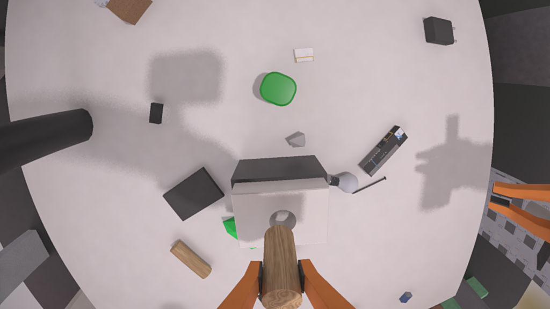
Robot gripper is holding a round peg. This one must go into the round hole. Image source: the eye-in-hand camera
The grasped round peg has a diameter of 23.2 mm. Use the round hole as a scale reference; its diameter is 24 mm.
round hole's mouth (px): (282, 221)
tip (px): (279, 236)
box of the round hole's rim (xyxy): [269, 209, 296, 232]
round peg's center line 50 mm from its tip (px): (281, 282)
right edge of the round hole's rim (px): (296, 220)
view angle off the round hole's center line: 32°
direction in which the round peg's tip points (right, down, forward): [-0.01, -0.27, 0.96]
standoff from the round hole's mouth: 23 mm
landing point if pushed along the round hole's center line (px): (278, 221)
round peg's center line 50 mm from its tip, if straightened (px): (281, 282)
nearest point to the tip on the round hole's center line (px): (284, 236)

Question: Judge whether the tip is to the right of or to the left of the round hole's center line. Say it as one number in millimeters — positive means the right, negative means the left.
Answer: -4

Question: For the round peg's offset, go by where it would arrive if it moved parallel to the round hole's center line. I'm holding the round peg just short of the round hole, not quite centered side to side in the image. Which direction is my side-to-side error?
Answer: Leftward.
